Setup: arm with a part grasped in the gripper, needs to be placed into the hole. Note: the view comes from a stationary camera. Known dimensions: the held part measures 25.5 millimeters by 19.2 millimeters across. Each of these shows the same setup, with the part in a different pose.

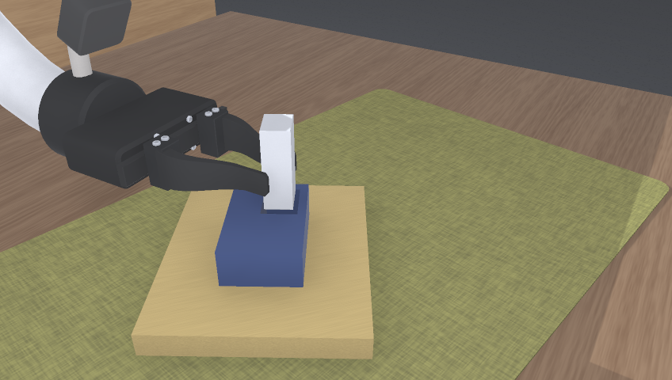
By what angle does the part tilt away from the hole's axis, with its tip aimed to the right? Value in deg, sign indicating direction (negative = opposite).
0
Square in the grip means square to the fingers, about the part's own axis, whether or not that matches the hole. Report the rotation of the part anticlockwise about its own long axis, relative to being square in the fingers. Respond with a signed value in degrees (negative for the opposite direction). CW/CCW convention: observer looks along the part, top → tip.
28
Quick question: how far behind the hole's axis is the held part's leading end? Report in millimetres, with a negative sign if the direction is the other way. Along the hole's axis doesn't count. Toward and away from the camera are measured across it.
2.0
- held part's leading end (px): x=280, y=199

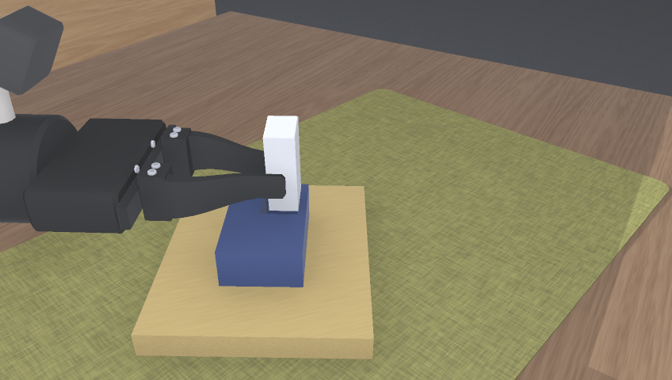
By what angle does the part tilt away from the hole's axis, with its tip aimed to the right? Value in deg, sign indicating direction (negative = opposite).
1
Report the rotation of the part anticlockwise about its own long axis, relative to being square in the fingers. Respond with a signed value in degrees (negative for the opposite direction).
0
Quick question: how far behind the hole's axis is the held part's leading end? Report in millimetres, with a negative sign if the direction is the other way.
-0.6
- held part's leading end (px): x=285, y=199

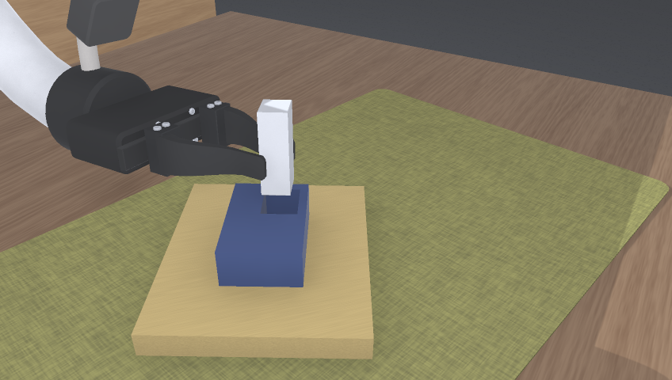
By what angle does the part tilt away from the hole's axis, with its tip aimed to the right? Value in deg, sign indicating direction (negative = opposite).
0
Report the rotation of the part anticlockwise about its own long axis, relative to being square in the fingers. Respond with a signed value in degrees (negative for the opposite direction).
28
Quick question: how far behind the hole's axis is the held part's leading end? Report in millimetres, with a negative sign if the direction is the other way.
6.5
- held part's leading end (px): x=278, y=186

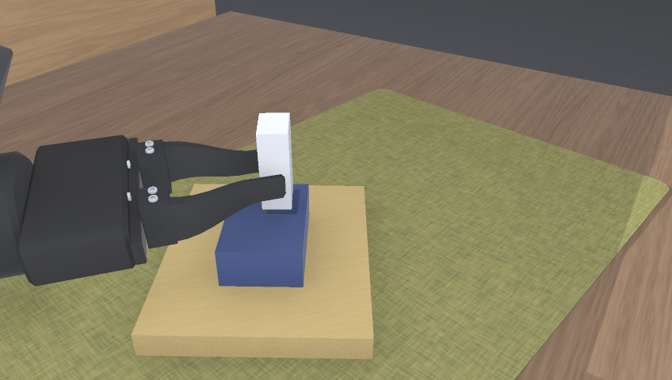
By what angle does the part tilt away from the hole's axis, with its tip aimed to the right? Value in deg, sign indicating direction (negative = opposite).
1
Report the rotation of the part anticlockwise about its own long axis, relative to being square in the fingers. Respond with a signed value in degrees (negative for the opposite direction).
-15
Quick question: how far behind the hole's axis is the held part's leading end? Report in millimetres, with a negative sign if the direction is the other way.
-3.2
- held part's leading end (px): x=278, y=197

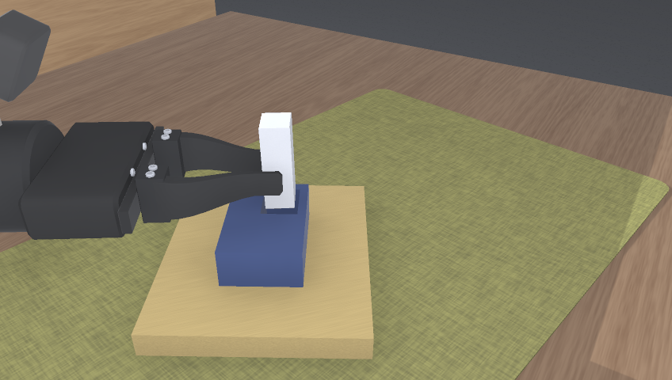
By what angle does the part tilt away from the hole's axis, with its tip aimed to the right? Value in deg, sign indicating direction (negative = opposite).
1
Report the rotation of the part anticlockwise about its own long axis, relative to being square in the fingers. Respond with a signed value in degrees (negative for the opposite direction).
-2
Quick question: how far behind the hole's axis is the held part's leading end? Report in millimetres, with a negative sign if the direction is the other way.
1.6
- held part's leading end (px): x=281, y=198

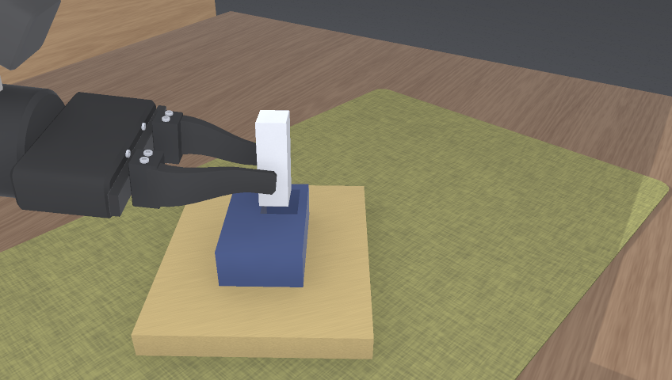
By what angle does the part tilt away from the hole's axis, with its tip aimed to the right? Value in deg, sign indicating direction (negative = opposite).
-1
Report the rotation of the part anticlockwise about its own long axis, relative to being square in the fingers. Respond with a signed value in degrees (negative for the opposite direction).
0
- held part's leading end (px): x=275, y=197

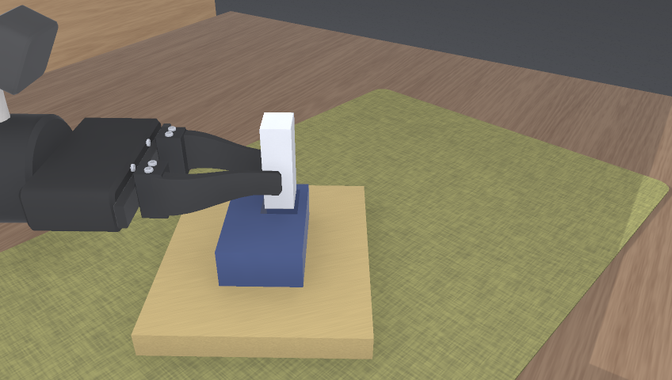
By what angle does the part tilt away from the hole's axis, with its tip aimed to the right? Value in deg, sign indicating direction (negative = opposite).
0
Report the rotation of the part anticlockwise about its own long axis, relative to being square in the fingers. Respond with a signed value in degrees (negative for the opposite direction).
0
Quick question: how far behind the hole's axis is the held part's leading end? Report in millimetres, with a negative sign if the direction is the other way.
-0.2
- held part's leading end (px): x=281, y=198

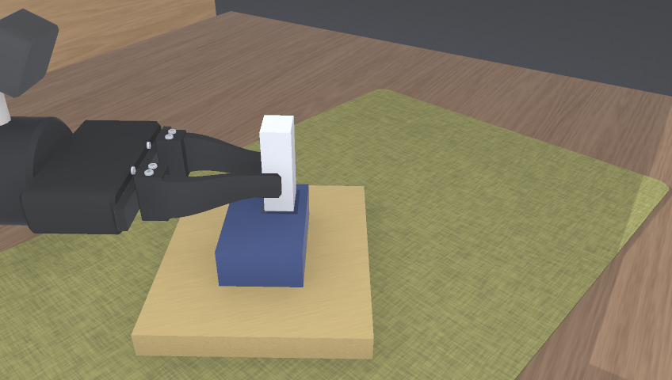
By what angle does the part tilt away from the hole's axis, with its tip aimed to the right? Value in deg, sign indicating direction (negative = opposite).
0
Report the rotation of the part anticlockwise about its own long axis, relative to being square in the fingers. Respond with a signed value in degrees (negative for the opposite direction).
0
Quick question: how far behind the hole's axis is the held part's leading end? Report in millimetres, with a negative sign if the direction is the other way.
0.0
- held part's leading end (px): x=280, y=201
